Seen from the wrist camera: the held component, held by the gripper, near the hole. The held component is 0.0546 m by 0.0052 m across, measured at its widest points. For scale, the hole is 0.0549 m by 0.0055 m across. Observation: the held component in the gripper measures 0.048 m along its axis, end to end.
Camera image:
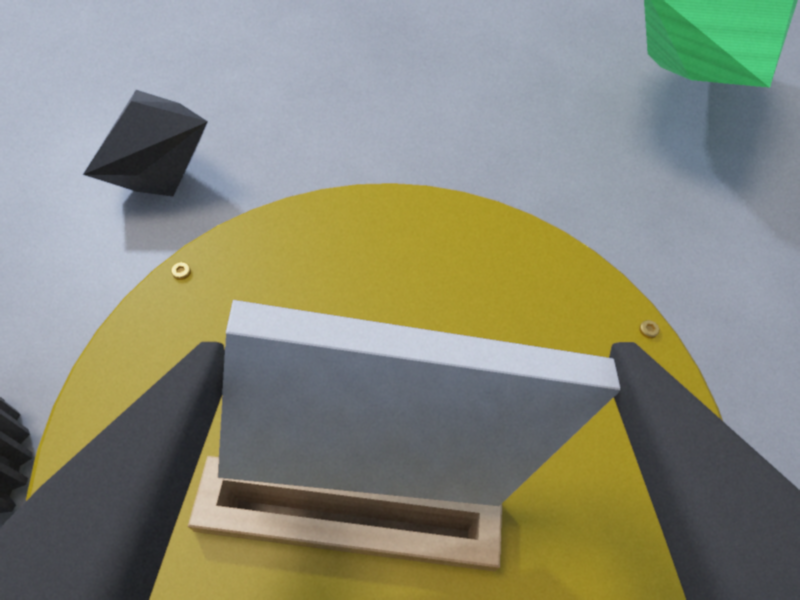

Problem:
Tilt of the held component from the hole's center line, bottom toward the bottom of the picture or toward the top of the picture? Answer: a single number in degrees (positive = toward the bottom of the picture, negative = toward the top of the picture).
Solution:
7
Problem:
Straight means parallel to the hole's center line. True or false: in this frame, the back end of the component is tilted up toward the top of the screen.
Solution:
True
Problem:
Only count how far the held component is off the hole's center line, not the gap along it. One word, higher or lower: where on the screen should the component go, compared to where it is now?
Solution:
lower
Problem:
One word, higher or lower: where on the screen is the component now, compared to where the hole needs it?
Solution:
higher
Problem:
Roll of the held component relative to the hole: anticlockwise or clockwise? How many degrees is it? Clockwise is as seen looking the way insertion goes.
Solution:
5 degrees anticlockwise
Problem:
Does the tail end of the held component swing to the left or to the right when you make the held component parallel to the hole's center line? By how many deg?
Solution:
12 degrees left
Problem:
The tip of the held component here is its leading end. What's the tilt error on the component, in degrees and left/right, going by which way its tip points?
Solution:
12° left
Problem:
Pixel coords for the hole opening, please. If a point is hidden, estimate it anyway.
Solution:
[348, 509]
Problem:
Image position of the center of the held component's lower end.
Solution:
[364, 480]
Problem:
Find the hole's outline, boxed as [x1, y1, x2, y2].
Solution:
[215, 479, 480, 540]
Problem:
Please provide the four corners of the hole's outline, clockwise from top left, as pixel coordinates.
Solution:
[222, 479], [480, 512], [478, 540], [215, 505]
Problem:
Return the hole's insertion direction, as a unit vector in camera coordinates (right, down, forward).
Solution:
[-0.05, 0.51, 0.86]
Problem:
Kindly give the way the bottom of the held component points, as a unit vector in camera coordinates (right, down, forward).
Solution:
[-0.25, 0.60, 0.76]
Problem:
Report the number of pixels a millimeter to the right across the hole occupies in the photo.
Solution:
4.8
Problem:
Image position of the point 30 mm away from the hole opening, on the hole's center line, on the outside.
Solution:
[343, 469]
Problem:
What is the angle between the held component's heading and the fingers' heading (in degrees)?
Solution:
74
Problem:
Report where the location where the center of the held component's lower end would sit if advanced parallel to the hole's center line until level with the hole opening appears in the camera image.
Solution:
[365, 496]
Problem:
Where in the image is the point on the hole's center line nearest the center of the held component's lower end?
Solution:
[346, 493]
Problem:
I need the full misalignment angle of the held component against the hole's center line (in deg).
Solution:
14
